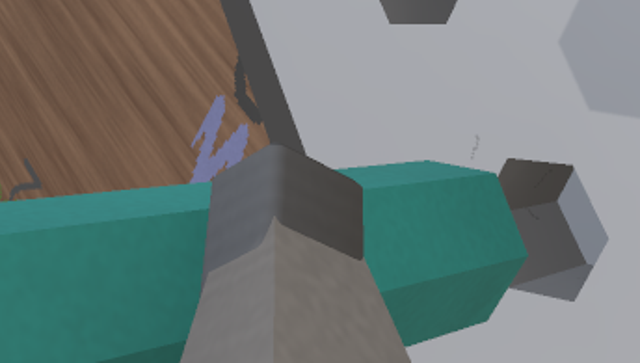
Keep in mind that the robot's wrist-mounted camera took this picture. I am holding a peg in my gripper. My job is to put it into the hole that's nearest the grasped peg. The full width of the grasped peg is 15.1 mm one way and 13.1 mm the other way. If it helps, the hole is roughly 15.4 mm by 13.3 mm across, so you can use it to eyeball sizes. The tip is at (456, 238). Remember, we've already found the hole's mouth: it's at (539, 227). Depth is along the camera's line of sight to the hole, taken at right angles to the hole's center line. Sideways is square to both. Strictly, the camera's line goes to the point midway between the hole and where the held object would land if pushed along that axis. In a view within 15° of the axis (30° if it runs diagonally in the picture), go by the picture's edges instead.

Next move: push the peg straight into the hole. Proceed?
Not yet. Turn the peg 3° anticlockwise, as seen from its back end. Move the peg 0.8 mm toward the bottom of the picture. Then slide it straight in.
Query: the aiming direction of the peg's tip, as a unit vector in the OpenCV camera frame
[0.67, 0.12, 0.74]
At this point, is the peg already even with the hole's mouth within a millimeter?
No
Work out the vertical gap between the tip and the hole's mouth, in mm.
14.5
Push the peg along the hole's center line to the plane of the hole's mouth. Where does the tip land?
(538, 219)
